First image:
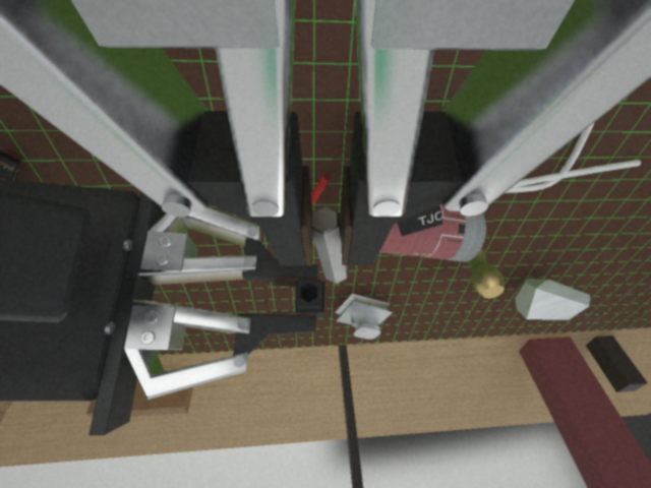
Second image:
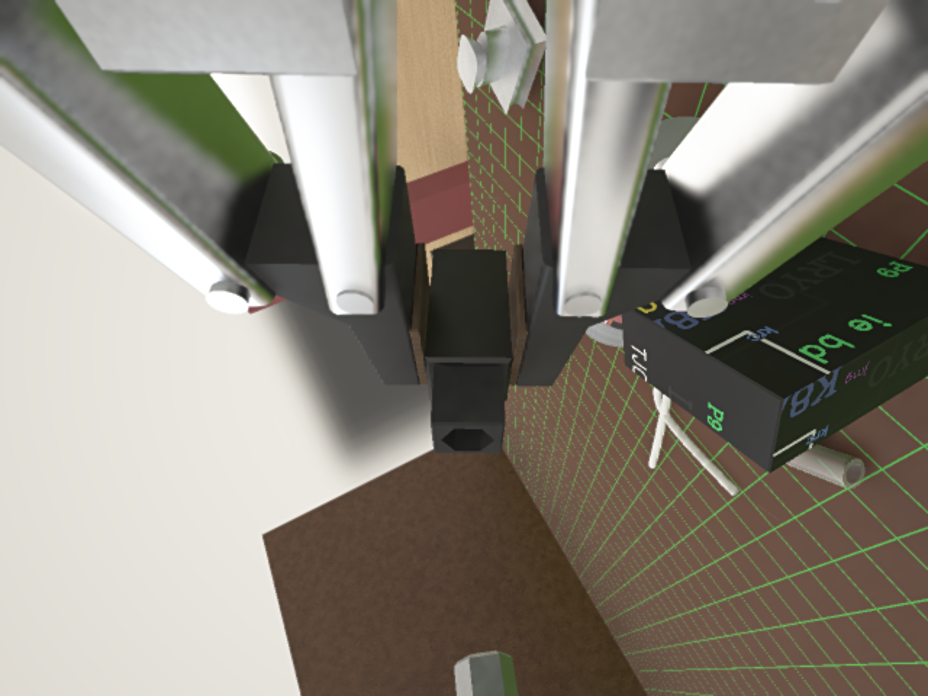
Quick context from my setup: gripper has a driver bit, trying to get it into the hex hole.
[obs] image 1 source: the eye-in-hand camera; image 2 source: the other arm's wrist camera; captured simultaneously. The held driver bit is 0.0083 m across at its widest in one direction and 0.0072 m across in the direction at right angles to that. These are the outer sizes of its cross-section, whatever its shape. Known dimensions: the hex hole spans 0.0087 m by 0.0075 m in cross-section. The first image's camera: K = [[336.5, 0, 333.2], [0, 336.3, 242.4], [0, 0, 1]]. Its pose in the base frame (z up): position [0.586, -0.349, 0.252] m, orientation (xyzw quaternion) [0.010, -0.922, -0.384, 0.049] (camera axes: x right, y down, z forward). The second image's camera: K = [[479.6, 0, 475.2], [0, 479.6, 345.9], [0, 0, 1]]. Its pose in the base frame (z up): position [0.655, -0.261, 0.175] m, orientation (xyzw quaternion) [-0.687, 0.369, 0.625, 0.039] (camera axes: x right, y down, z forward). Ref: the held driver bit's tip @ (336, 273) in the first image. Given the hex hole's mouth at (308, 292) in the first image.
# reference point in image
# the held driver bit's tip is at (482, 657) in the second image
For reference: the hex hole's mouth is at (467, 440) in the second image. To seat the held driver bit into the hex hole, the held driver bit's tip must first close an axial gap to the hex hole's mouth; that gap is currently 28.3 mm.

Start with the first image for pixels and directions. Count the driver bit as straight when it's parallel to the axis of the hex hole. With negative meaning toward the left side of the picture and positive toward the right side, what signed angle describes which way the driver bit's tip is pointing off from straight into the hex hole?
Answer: +5°
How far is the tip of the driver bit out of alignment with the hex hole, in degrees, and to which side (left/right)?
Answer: 5 degrees, right
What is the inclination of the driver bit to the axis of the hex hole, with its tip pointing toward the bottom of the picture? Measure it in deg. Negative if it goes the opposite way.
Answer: 8
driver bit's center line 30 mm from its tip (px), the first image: (327, 234)
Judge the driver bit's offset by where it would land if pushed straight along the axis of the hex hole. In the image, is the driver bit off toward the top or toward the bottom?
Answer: Top
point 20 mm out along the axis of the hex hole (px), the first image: (305, 283)
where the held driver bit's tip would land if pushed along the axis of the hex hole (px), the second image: (481, 469)
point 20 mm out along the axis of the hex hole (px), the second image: (466, 575)
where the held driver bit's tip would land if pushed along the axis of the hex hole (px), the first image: (335, 287)
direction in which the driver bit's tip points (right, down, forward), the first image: [0.08, 0.43, 0.90]
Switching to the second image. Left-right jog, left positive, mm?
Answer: 2.2 mm
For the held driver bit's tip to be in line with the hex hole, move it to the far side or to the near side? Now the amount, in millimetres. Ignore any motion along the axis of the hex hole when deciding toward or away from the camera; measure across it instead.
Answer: near side, 11.4 mm
